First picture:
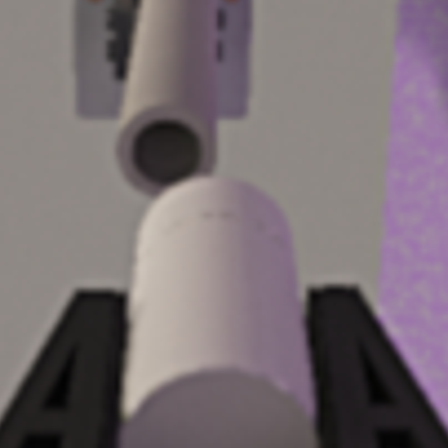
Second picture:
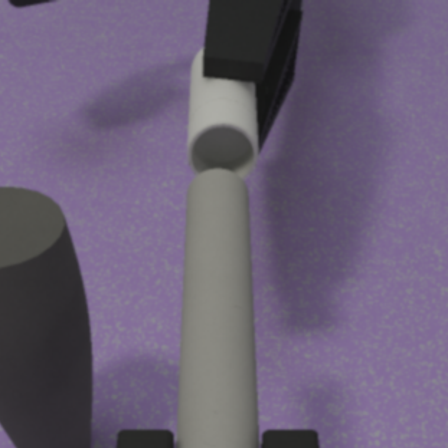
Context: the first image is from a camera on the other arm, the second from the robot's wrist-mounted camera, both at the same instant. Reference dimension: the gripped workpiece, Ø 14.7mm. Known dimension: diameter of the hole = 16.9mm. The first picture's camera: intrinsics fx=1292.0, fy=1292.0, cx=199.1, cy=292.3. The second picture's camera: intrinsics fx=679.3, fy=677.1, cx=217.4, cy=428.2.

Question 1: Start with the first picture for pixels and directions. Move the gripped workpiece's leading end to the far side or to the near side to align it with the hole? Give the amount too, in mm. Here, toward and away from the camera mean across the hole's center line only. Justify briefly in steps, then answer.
The first picture: tip at (166, 152), hole at (215, 246)
The second picture: tip at (217, 196), hole at (222, 156)
Let g be the gap along the axis, d the offset away from the first picture's camera, and s the offset to the right in the first picture
s ≈ -6.9 mm
In the first picture it looks 13.5 mm out along the axis: 0.44 g - 0.9 d - 0.04 s = 13.5
In the second picture it looks 8.8 mm out along the axis: 0.53 g + 0.85 s = 8.8
Solving: g = 27.7 mm, d = -1.2 mm
Answer: 1.2 mm to the far side

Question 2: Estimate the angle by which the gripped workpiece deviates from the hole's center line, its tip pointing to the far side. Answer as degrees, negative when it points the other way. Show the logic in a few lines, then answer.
Tip at (166, 152)
50 mm back along its center line: (175, 48)
If it were straight, that would be at (174, 47)
The difference has a component of 0.7 px to the far side
At about 5.45 px/mm, that's 0.7 / 5.45 = 0.1 mm
Its rear end leans asin(0.1 / 50) = 0° that way
Answer: 0
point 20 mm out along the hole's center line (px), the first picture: (214, 183)
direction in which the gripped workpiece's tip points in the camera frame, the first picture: [-0.01, 0.47, -0.88]
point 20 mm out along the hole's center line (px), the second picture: (222, 201)
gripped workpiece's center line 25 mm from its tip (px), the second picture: (217, 267)
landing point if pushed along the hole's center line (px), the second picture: (218, 132)
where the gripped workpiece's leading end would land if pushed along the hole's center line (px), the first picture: (160, 236)
